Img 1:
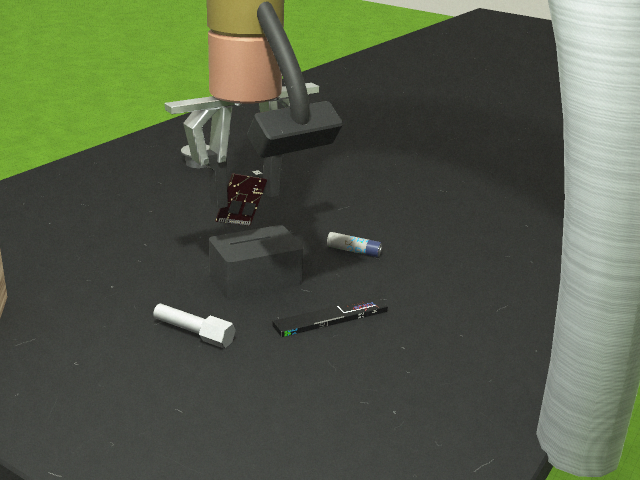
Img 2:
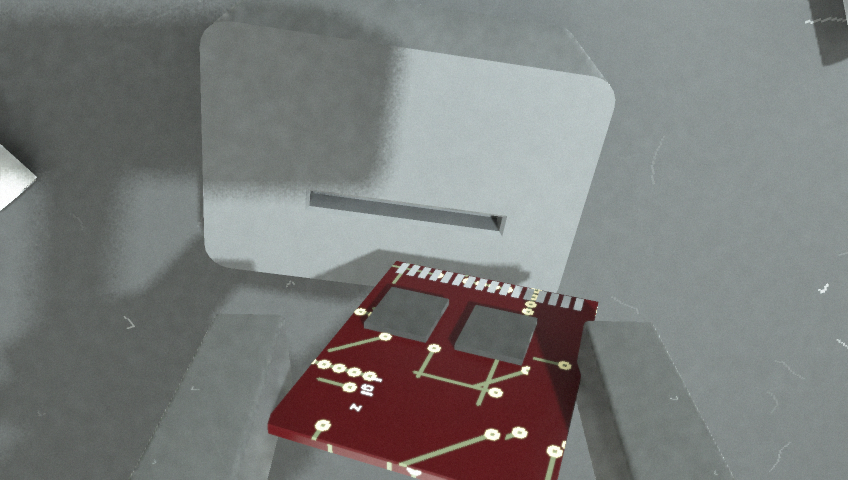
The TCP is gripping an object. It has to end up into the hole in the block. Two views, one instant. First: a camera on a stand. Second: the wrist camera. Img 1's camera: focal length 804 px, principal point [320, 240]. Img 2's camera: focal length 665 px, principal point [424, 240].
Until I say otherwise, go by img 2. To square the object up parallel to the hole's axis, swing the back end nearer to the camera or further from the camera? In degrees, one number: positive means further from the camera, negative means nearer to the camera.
+5
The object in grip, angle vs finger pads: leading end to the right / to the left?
Right
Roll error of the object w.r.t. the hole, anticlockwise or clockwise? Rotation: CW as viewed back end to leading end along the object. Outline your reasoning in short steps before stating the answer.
Across its leading end, its midline runs from [396, 264] to [597, 305]
Matched to the hole, that would run from [397, 252] to [594, 316]
So it's rolled about 8° anticlockwise
So: Anticlockwise
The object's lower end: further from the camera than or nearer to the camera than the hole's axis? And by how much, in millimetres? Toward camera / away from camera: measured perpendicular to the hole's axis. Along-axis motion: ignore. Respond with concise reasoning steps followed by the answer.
Img 2: leading end at [492, 283], hole at [406, 213]
Img 1: leading end at [232, 223], hole at [250, 239]
Let g be the gap along the axis, d the offset away from img 2's camera, and s the offset to the right in img 2
s ≈ 14.8 mm
In img 2 it looks 11.0 mm out along the axis: 0.48 g + 0.87 d - 0.11 s = 11.0
In img 1 it looks 13.6 mm out along the axis: 0.89 g + 0.38 d - 0.26 s = 13.6
Solving: g = 17.5 mm, d = 4.8 mm
So: Further, 4.8 mm
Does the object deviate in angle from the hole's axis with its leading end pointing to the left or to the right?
Right
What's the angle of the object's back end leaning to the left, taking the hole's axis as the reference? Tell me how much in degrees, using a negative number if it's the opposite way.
+19
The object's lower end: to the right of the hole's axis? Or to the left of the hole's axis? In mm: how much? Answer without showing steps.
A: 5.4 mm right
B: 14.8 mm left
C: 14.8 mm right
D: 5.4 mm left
C
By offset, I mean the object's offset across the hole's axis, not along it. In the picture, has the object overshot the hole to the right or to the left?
It has overshot to the right.
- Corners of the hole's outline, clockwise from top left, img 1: [229, 242], [269, 235], [270, 237], [231, 244]
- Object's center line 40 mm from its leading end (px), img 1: [248, 180]
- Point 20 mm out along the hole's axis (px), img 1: [250, 218]
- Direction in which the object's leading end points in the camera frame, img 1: [-0.36, 0.88, 0.30]
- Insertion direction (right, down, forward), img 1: [-0.05, 0.89, 0.46]
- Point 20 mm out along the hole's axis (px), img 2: [402, 272]
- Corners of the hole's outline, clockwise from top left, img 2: [309, 192], [502, 218], [499, 233], [308, 207]
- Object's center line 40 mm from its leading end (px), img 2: [407, 447]
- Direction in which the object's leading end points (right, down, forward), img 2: [0.34, -0.43, 0.84]
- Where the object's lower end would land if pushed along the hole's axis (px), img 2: [485, 231]
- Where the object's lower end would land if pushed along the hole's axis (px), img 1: [232, 242]
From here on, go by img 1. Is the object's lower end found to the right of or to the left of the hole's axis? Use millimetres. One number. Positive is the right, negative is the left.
-14.9
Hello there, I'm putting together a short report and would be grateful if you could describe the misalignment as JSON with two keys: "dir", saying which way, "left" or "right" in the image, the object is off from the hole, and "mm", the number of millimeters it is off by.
{"dir": "left", "mm": 14.9}
